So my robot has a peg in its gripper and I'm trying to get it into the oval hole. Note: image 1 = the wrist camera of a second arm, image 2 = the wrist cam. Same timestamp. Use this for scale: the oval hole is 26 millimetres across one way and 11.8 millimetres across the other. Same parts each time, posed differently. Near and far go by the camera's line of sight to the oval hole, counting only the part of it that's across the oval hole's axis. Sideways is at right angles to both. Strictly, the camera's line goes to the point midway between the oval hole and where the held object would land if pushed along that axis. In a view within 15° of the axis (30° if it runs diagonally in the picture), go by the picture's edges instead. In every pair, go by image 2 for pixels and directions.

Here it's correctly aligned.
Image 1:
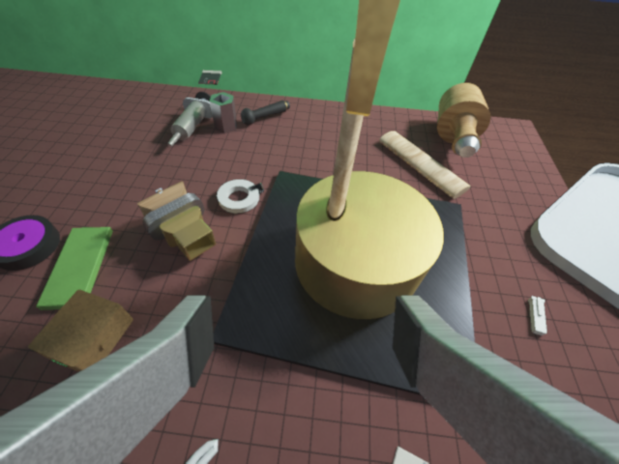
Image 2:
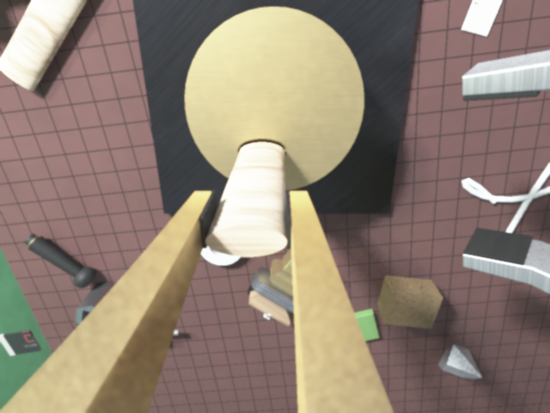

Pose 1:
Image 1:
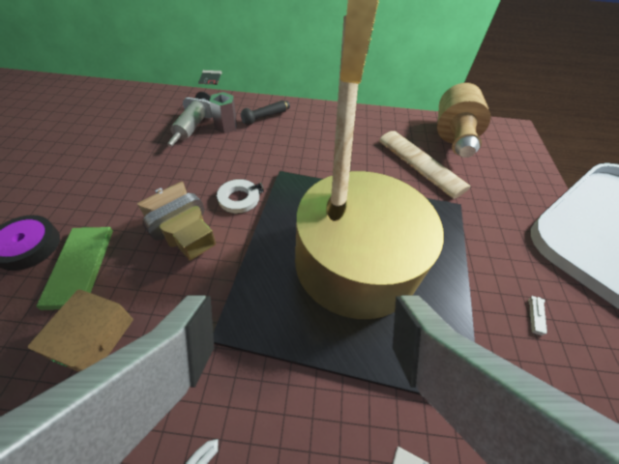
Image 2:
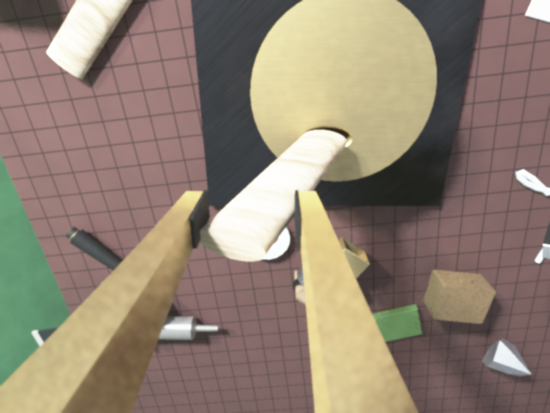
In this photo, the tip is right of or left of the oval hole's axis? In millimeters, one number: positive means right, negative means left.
-2
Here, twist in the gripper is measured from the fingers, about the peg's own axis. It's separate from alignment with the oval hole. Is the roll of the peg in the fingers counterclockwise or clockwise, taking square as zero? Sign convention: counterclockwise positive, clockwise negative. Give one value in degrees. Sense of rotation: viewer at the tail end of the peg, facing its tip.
1
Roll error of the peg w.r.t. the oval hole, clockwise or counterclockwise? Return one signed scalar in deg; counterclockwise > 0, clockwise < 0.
0
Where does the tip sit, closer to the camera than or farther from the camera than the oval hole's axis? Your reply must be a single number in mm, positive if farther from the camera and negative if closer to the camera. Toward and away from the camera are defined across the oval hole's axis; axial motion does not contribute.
-1
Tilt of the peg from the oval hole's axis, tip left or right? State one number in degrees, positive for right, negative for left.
23
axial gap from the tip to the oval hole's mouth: 6 mm

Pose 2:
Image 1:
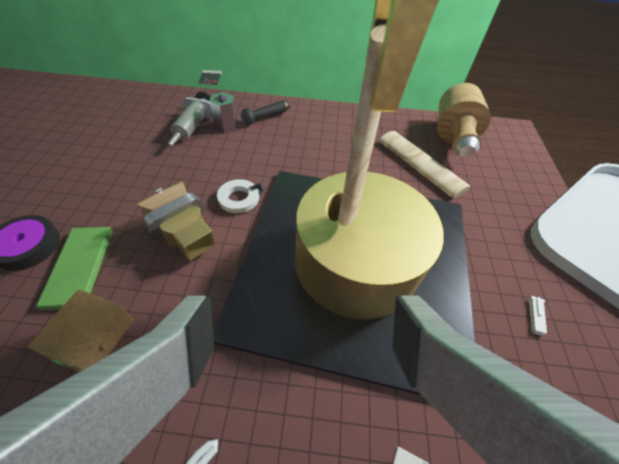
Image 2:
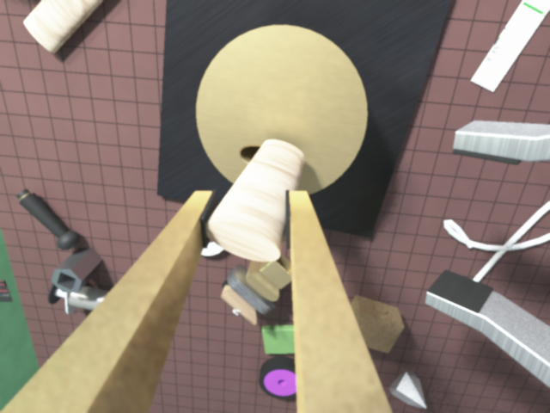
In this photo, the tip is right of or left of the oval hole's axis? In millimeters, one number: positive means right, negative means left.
12
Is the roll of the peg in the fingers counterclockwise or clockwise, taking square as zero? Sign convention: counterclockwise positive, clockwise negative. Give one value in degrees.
-20
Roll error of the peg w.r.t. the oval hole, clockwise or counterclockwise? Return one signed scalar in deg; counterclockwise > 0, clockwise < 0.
-10
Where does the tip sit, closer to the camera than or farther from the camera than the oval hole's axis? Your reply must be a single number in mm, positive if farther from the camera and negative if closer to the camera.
-10
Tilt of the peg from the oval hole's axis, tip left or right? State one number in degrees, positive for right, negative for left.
4
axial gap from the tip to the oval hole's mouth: 9 mm

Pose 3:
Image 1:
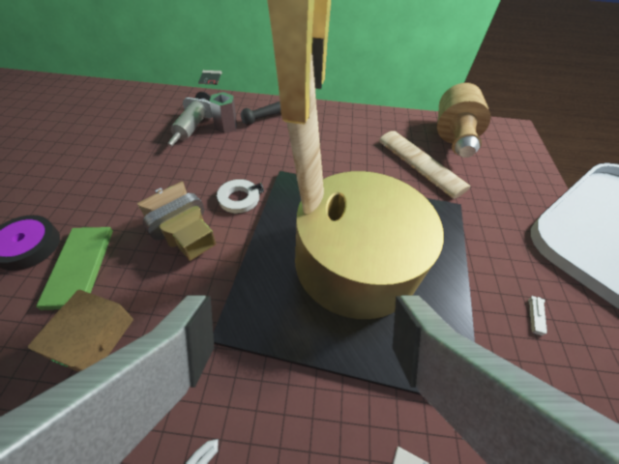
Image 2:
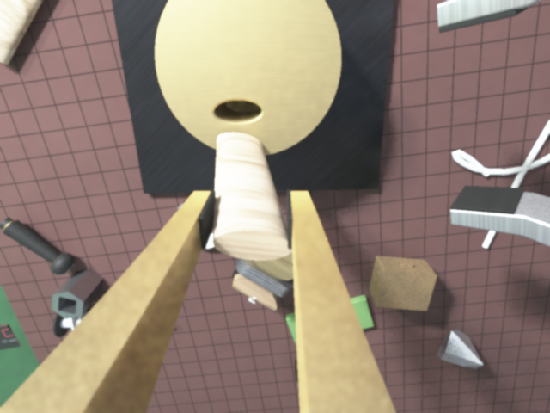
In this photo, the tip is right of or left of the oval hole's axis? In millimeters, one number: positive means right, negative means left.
1
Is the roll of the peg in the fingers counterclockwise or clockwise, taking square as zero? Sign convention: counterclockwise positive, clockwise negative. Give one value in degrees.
-13
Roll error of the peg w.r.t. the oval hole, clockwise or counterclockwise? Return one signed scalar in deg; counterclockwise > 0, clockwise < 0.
-13
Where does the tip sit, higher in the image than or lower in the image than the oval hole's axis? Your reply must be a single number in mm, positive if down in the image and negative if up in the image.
16
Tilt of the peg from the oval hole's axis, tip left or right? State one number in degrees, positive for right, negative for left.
-8
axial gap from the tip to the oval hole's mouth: 2 mm
